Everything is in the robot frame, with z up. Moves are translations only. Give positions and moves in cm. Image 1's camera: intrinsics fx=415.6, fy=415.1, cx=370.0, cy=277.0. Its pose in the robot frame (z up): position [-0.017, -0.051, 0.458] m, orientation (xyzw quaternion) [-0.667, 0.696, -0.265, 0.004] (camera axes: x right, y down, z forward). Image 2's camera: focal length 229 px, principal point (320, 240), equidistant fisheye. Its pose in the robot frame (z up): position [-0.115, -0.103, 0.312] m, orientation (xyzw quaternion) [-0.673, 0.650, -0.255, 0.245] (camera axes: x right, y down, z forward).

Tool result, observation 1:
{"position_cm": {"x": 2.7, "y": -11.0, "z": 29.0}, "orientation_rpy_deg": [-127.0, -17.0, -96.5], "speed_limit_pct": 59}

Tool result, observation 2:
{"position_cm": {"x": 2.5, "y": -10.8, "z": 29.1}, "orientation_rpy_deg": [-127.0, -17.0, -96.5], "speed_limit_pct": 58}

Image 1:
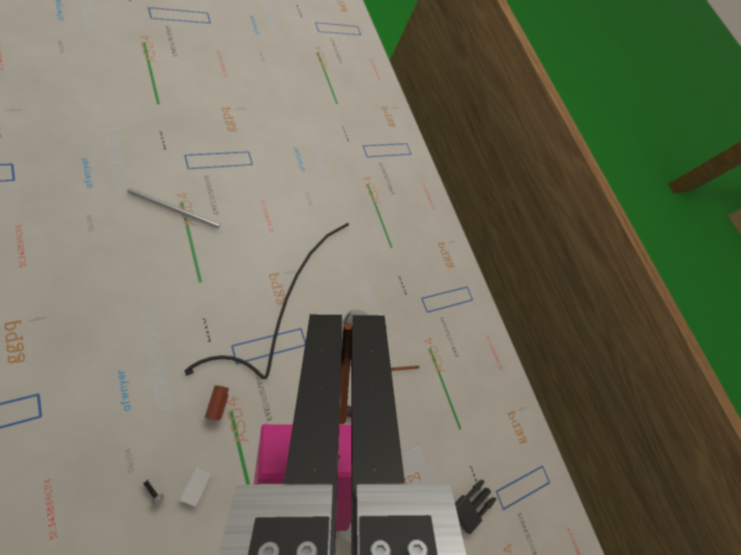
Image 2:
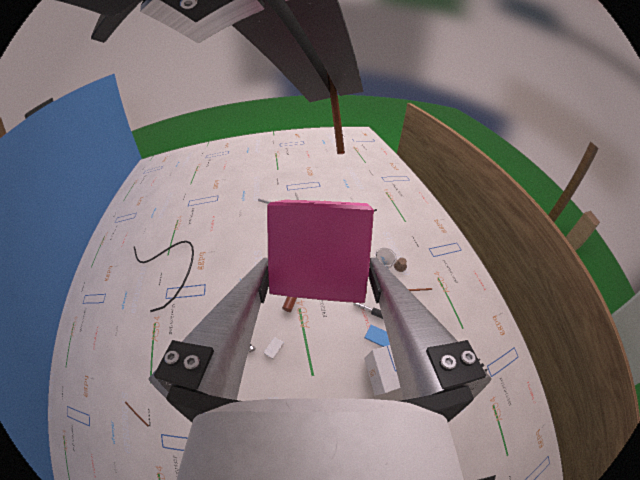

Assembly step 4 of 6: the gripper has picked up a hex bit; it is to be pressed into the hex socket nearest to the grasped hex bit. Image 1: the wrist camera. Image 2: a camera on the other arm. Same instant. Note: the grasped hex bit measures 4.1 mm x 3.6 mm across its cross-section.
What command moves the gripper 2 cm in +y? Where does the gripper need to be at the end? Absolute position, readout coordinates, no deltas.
{"x": 2.5, "y": -8.8, "z": 29.1}
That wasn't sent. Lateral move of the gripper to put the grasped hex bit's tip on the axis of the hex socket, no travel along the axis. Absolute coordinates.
{"x": 2.5, "y": -11.0, "z": 29.1}
